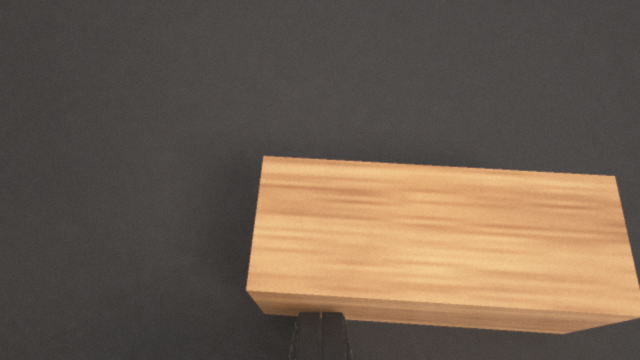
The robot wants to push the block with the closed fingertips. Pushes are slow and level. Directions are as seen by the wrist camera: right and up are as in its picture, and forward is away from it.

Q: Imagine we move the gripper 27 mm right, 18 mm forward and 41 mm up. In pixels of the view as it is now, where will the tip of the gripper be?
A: (395, 205)

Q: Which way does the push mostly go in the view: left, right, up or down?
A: up

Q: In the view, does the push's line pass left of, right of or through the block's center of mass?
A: Left of it

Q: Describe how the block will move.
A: It slides, and turns clockwise by about 35° (seen from above).
